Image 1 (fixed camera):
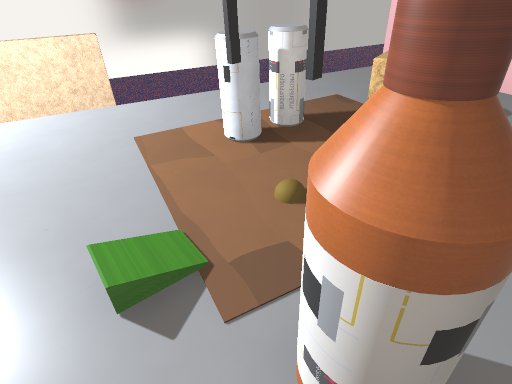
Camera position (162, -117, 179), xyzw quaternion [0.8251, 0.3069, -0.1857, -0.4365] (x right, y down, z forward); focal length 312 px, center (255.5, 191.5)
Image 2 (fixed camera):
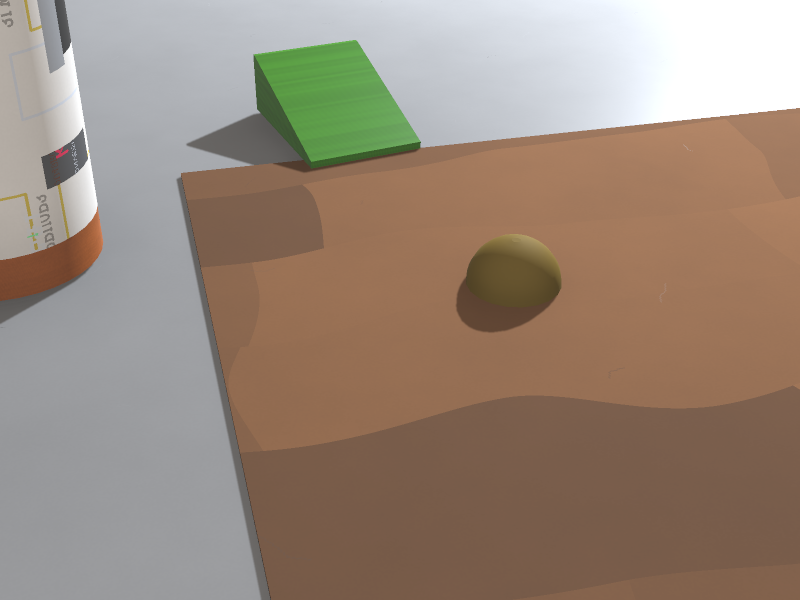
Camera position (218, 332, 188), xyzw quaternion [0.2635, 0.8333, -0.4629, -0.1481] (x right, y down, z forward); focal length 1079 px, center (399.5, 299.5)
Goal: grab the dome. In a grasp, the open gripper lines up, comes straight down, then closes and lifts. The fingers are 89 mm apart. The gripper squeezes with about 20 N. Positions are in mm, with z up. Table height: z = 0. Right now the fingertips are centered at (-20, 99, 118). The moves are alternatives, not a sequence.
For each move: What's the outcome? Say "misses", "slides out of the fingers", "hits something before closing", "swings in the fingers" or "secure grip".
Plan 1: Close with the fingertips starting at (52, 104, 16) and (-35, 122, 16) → misses
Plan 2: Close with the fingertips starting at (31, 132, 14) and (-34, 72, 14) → slides out of the fingers
